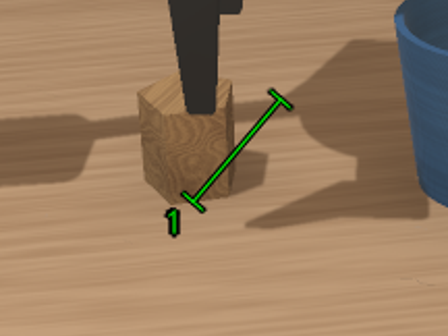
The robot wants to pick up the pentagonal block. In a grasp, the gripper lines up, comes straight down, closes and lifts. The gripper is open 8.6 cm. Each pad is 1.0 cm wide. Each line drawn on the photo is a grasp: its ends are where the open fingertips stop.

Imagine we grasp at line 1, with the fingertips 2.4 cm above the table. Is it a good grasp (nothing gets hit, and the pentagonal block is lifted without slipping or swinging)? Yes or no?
No
